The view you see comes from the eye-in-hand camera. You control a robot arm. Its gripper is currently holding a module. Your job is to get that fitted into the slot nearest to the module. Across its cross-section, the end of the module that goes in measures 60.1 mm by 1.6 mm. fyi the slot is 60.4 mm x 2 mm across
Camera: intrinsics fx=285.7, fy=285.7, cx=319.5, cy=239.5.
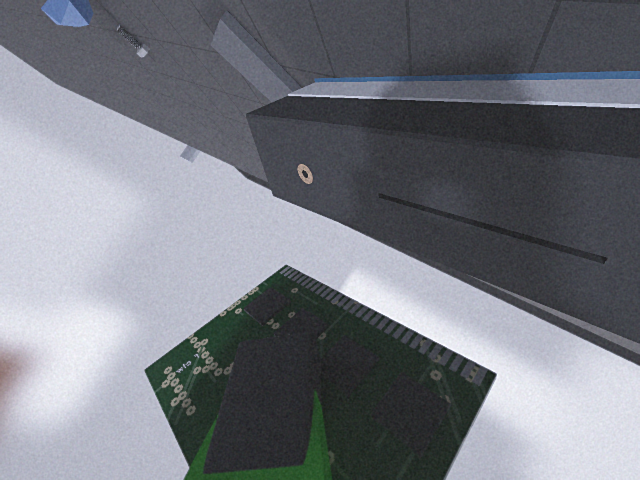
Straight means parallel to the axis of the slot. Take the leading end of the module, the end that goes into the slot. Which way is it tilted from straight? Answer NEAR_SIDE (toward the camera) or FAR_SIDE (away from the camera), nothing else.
FAR_SIDE
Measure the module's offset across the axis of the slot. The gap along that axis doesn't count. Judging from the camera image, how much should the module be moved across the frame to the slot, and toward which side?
5.6 mm toward the right
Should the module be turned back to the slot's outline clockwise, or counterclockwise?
clockwise
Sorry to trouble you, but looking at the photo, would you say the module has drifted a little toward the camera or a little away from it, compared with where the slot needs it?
away
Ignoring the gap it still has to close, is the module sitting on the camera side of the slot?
No
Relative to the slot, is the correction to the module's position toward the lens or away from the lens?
Toward the lens
